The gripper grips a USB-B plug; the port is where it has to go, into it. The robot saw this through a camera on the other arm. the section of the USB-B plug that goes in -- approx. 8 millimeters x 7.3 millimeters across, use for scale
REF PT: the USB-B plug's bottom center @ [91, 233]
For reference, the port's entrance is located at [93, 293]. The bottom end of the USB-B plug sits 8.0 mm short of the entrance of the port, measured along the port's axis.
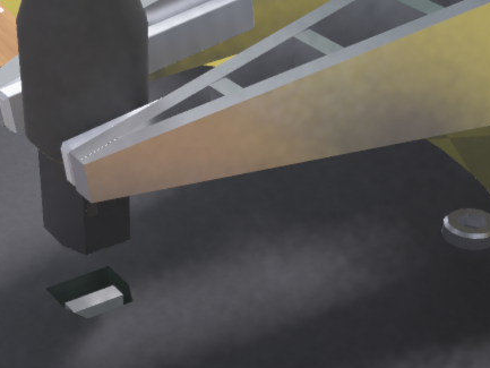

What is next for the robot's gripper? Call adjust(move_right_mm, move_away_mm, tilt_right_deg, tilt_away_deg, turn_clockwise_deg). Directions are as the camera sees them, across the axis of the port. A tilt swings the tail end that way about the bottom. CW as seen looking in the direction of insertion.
adjust(-0.1, -0.1, 0, 1, 0)
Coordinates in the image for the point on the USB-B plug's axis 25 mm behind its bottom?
[81, 18]
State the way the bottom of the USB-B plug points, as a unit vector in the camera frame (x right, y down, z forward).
[0.03, 0.79, 0.61]
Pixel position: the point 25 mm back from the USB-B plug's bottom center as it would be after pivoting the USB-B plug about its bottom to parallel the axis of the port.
[80, 17]
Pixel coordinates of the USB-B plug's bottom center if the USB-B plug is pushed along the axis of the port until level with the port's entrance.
[94, 292]
